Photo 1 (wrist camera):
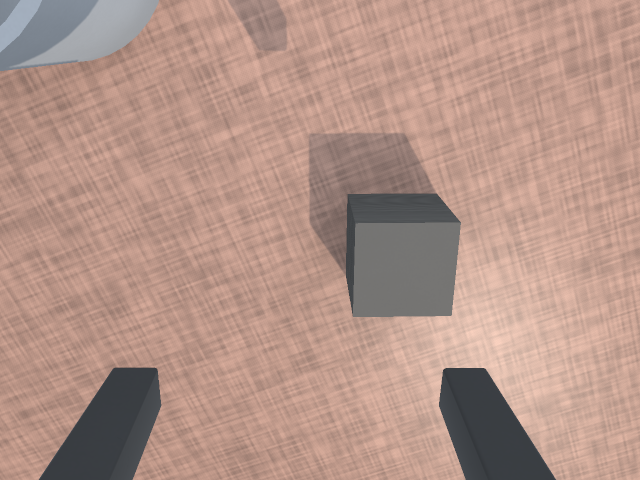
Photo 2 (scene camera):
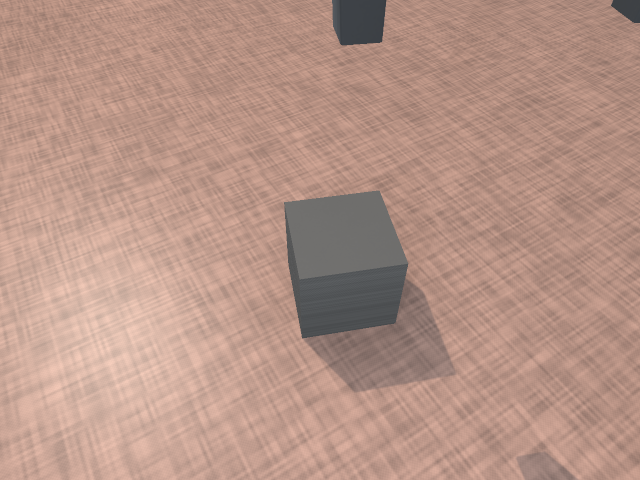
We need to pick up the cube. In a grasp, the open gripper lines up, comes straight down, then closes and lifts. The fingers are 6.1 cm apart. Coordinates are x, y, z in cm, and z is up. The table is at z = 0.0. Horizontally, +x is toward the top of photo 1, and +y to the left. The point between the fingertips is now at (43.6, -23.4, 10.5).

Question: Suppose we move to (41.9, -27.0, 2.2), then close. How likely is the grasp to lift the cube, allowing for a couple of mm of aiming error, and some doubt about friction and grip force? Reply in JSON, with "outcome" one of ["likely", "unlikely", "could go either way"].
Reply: {"outcome": "likely"}

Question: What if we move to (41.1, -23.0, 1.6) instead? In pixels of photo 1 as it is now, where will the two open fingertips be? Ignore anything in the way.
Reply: (212, 300) and (369, 301)

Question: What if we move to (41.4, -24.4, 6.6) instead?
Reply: (232, 367) and (436, 367)

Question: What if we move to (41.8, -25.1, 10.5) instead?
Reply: (242, 451) and (506, 450)

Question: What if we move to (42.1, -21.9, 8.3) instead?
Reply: (129, 384) and (361, 384)

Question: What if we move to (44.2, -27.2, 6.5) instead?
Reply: (329, 279) and (542, 281)

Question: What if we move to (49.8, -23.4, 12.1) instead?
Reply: (86, 101) and (499, 108)

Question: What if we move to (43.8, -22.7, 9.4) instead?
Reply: (139, 353) and (401, 354)
